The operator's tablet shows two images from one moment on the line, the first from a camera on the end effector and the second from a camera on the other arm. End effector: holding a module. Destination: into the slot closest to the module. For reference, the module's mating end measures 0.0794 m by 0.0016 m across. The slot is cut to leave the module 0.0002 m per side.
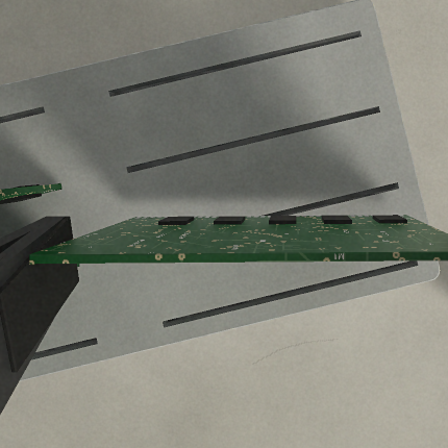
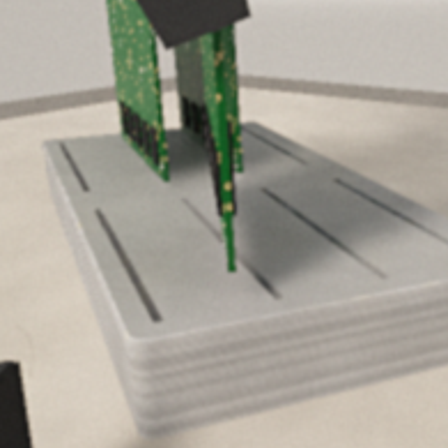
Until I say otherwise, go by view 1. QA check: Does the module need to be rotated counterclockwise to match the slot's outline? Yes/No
Yes

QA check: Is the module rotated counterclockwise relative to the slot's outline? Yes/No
No

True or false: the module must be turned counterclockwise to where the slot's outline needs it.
True
